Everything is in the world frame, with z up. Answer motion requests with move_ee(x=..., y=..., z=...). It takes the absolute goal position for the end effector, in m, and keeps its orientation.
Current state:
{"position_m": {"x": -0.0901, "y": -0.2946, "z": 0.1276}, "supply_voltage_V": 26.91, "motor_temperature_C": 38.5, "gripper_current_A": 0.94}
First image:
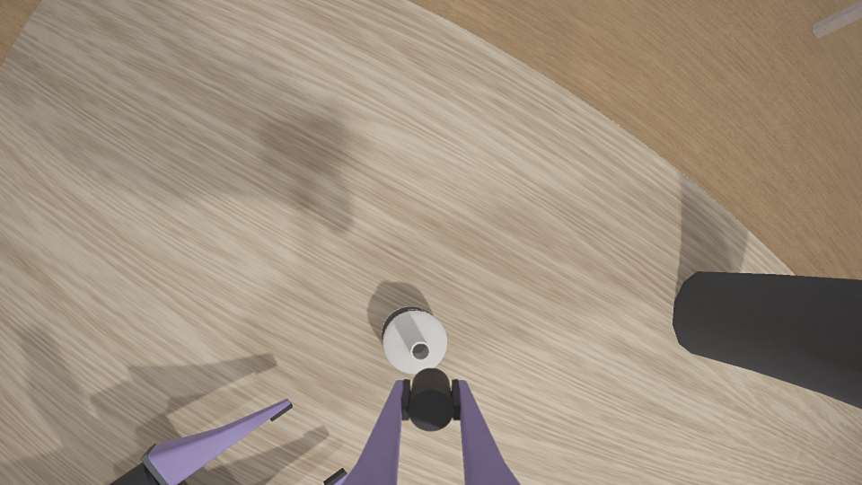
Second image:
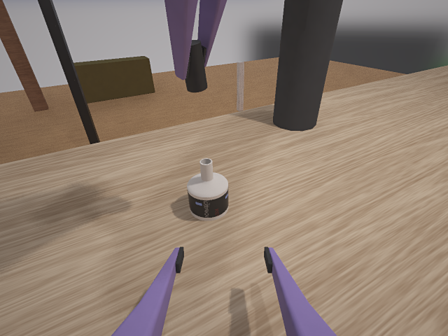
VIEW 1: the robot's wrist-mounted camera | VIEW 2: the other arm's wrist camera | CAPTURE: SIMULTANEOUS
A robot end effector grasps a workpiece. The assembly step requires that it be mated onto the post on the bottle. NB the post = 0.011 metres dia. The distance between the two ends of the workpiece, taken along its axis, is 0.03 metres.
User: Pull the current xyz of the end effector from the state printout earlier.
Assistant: {"x": -0.0901, "y": -0.2946, "z": 0.1276}
